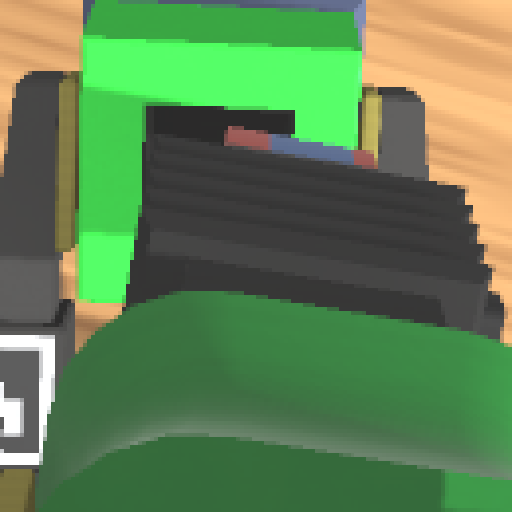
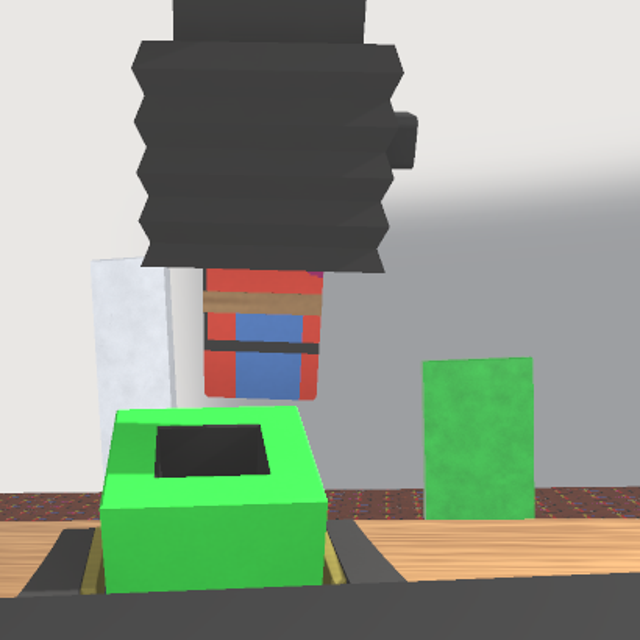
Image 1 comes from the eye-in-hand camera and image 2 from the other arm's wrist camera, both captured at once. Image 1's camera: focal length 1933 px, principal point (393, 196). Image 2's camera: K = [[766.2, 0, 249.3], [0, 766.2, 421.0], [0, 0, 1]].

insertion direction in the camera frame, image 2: [-0.01, 0.90, 0.44]
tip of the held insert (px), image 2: (262, 378)
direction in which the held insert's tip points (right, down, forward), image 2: [-0.01, 0.90, 0.44]
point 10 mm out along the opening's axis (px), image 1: (215, 208)
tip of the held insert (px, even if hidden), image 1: (288, 206)
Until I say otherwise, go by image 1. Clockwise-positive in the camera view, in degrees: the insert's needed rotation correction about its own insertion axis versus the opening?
-8°
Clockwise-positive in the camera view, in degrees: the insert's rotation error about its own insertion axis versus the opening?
8°
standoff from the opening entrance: 0.0104 m
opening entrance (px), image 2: (210, 449)
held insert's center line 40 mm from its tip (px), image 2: (269, 56)
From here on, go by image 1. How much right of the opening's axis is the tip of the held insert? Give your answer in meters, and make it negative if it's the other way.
0.0072
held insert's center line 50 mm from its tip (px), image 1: (298, 412)
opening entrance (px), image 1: (217, 179)
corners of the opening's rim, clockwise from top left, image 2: (159, 427), (258, 424), (268, 473), (156, 476)
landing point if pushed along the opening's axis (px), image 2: (260, 445)
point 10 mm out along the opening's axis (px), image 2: (210, 384)
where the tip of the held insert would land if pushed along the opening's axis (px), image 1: (286, 175)
